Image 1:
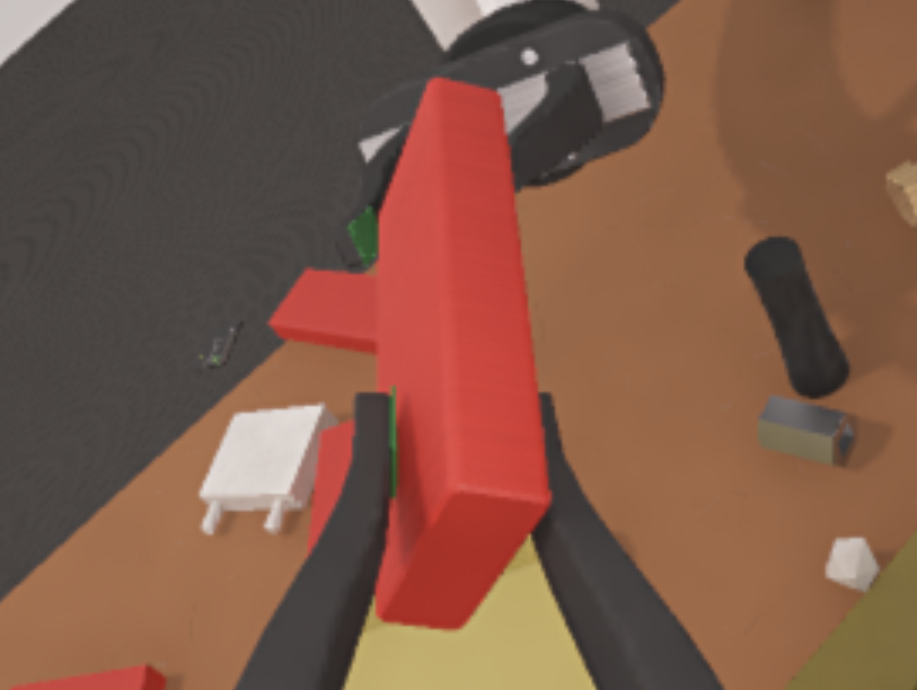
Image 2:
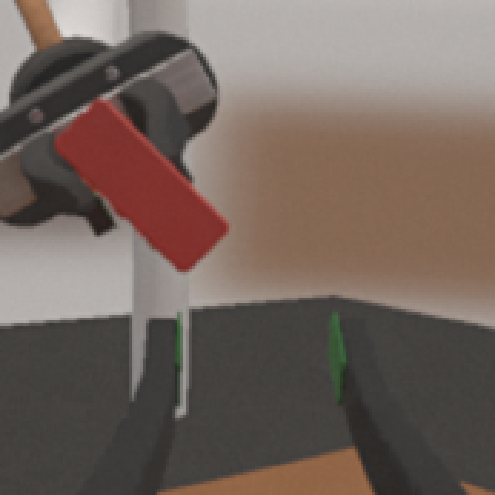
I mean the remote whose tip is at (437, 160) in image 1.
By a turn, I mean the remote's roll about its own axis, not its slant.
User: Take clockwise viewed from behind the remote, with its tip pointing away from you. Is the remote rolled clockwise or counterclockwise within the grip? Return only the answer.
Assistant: Clockwise
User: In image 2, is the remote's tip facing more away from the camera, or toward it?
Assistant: Toward
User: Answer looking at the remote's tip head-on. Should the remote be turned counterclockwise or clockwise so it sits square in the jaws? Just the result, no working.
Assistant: Clockwise
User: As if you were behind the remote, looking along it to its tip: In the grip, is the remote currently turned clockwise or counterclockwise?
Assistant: Clockwise
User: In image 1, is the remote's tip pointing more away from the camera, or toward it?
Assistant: Away
